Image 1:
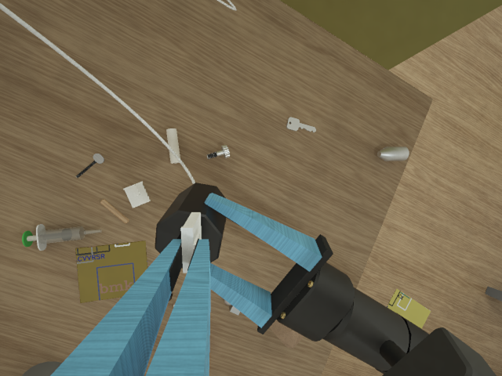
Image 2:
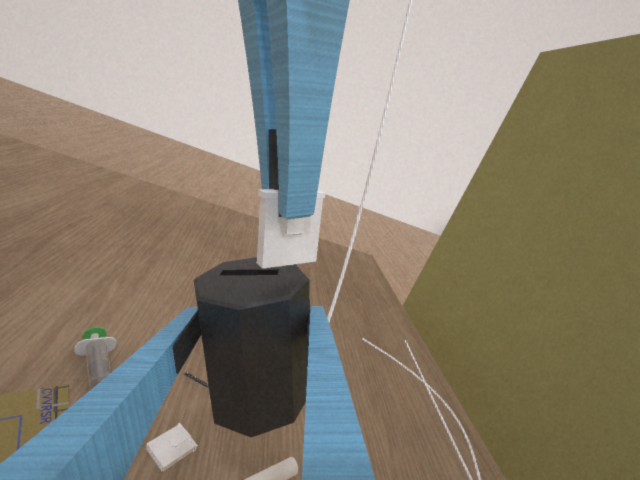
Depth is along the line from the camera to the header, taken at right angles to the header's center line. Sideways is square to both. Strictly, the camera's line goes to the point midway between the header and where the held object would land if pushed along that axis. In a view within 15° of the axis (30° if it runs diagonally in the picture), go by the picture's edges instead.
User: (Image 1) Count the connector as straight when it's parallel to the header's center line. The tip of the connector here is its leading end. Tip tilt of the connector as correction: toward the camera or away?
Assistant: As correction, the tip should be tilted 7° toward the camera.
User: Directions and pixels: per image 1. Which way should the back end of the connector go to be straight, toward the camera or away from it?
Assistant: Away from the camera, by 7°.
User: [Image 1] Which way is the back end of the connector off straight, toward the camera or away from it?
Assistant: Toward the camera, by 7°.
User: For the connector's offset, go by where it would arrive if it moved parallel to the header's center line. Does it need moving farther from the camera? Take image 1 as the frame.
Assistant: Yes.
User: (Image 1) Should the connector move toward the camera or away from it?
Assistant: away
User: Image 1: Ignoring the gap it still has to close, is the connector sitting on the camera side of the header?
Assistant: Yes
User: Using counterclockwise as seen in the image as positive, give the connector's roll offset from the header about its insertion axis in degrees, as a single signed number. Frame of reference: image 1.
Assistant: 32
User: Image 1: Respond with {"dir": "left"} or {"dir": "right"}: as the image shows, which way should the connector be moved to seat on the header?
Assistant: {"dir": "left"}
